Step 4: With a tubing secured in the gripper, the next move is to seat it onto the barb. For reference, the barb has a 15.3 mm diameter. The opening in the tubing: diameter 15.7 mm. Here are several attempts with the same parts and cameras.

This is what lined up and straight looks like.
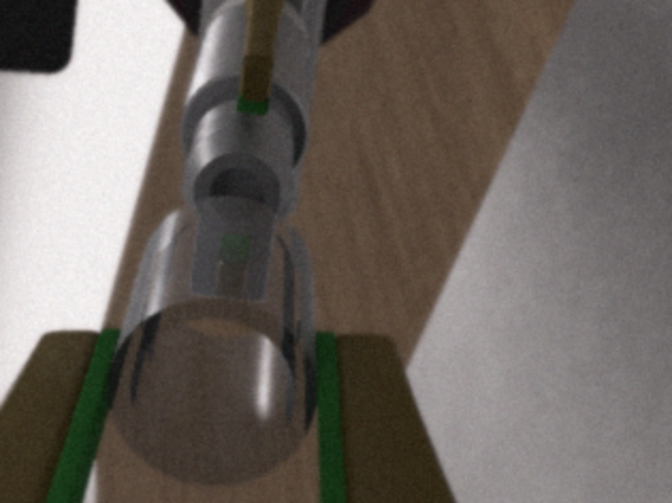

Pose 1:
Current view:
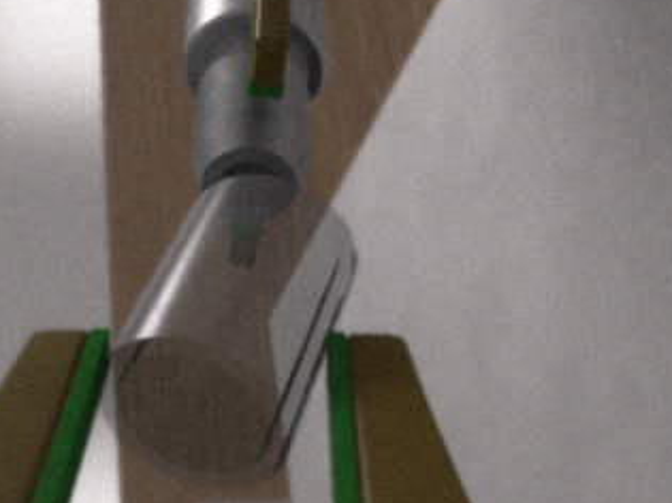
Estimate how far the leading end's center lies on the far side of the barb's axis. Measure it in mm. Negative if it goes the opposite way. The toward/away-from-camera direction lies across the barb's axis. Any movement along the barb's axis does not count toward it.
-2
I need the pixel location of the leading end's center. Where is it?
(272, 245)
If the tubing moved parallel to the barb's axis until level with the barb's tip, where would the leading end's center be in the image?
(273, 172)
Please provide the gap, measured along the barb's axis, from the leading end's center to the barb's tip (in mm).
13

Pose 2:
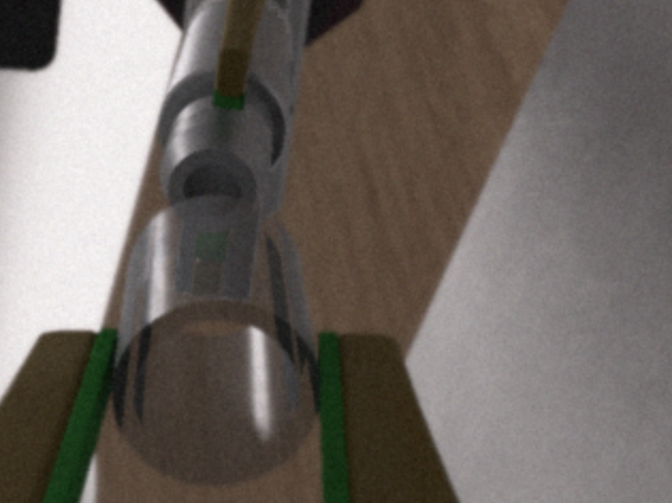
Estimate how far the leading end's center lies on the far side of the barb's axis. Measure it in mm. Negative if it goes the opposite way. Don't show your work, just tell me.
1
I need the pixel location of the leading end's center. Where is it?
(214, 274)
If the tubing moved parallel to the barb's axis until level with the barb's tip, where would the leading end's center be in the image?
(225, 200)
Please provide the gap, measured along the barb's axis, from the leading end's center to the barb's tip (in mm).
23

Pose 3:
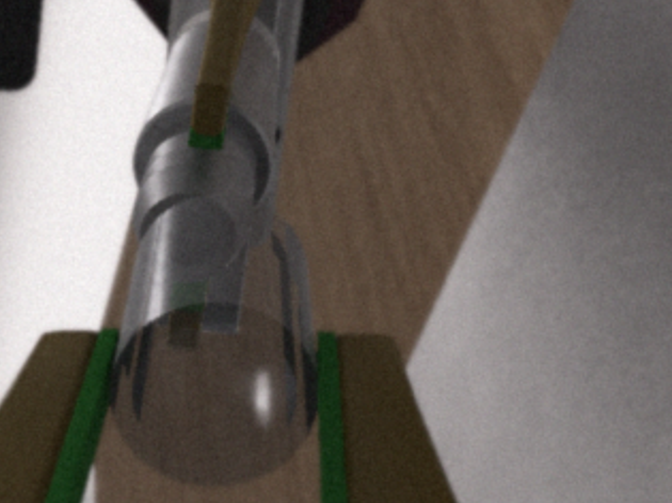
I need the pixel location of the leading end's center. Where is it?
(221, 272)
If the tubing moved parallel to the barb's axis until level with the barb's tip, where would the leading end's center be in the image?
(225, 238)
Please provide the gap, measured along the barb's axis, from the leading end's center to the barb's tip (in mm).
10

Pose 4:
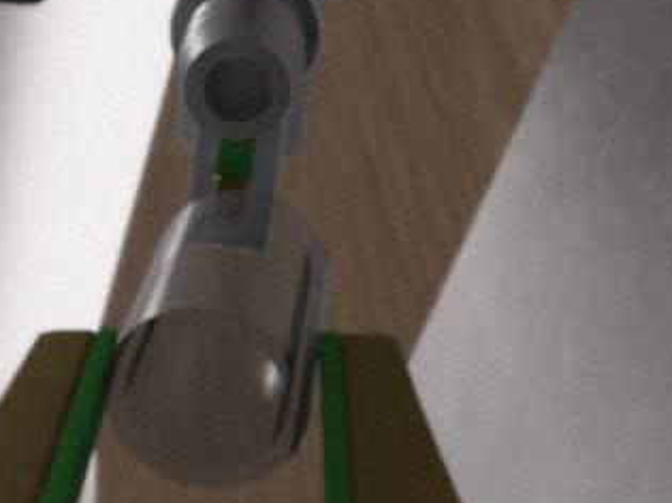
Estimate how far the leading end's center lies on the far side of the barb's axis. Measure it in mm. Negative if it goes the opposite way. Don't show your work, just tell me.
21
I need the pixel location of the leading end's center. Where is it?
(244, 268)
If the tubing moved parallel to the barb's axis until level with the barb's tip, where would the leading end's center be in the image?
(244, 263)
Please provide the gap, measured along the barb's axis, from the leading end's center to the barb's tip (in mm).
1

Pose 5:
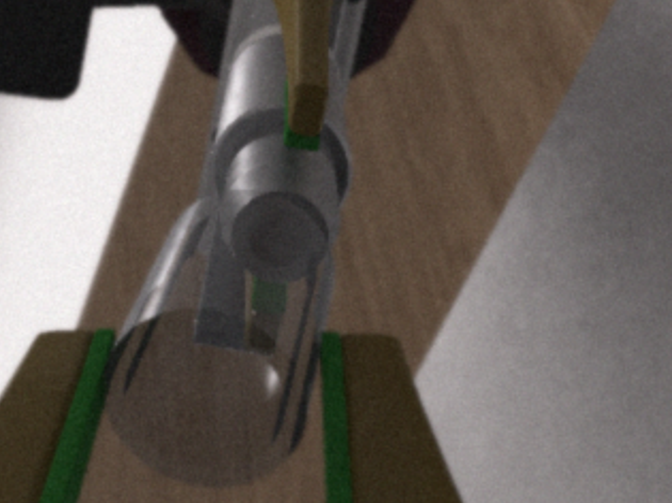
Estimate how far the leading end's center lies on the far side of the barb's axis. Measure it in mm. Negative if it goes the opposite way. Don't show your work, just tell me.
0
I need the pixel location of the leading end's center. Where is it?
(249, 267)
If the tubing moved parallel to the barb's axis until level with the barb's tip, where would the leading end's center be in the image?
(251, 238)
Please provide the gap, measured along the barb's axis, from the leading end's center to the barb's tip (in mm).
9
